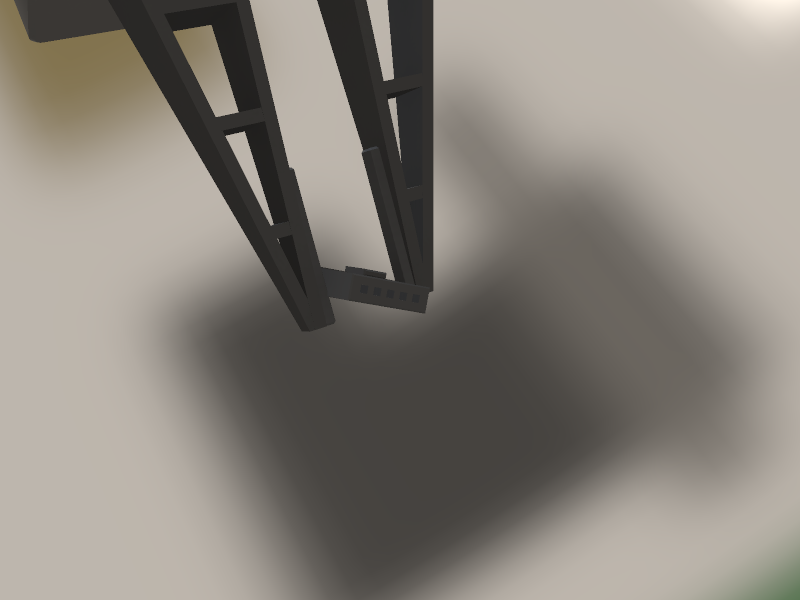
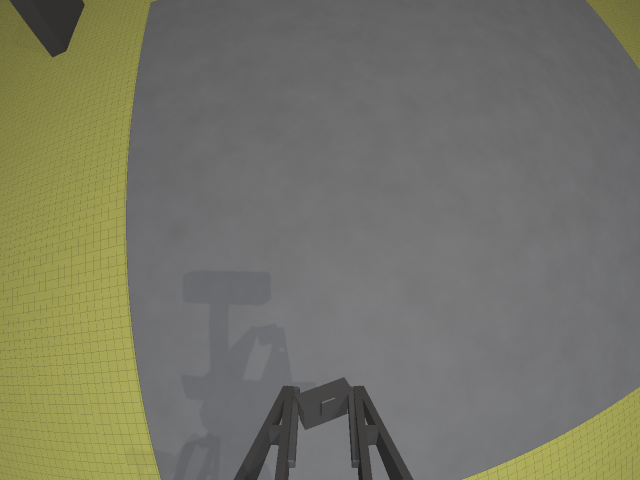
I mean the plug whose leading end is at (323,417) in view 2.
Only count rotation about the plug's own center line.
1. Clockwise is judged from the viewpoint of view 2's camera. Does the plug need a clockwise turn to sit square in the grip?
yes
